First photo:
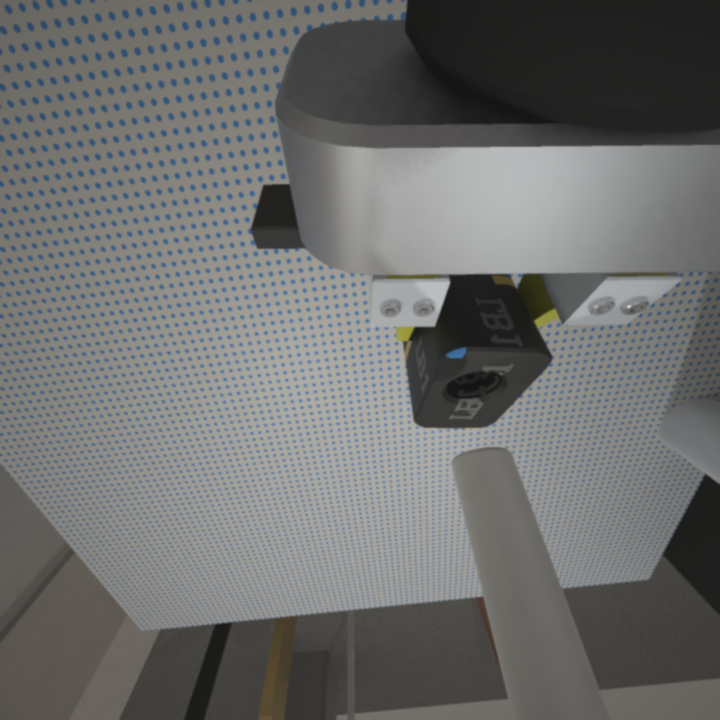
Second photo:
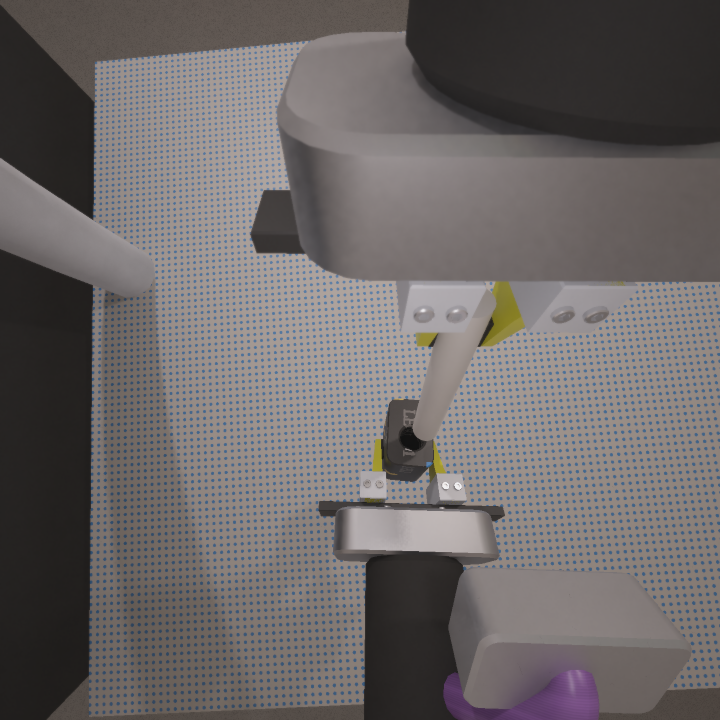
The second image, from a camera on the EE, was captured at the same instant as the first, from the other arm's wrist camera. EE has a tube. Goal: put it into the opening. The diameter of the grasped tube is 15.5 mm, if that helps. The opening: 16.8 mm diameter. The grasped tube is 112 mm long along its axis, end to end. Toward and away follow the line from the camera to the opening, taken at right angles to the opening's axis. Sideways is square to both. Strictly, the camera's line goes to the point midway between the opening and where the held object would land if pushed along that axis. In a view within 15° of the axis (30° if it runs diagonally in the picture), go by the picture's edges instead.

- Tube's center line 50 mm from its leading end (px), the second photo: (438,391)
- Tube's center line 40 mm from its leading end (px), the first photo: (544,669)
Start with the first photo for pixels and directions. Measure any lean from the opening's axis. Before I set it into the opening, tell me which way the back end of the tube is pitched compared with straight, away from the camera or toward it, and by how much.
Away from the camera by 3°
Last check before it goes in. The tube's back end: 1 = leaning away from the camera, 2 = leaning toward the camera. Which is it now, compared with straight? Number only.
1
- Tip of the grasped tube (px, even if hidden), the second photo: (424,429)
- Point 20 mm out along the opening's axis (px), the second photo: (417,427)
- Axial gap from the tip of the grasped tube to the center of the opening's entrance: 21 mm
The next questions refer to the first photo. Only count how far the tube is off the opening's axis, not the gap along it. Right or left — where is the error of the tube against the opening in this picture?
Left
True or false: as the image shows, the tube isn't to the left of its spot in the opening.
False
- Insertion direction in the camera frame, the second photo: [-0.01, 0.53, 0.85]
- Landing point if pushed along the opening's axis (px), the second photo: (418,439)
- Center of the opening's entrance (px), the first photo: (474,389)
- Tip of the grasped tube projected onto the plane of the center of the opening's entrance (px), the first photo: (461,387)
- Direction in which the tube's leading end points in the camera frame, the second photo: [0.05, 0.56, 0.83]
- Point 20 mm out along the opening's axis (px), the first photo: (492,452)
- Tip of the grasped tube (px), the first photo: (479,456)
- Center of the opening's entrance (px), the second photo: (412,437)
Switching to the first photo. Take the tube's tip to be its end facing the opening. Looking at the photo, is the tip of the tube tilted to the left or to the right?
To the left.
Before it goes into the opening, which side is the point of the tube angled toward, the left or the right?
It's angled toward the left.
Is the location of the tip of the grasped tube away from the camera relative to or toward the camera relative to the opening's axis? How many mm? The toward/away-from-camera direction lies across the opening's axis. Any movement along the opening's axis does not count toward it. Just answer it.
Toward, 3 mm
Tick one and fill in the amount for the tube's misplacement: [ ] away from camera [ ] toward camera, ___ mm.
Toward camera, 3 mm
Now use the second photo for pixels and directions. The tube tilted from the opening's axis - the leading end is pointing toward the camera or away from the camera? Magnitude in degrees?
0°
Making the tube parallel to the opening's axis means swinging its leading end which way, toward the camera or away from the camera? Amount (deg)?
0°
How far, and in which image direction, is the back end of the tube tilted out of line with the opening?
4° to the left
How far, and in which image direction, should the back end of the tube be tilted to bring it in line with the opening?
4° to the right
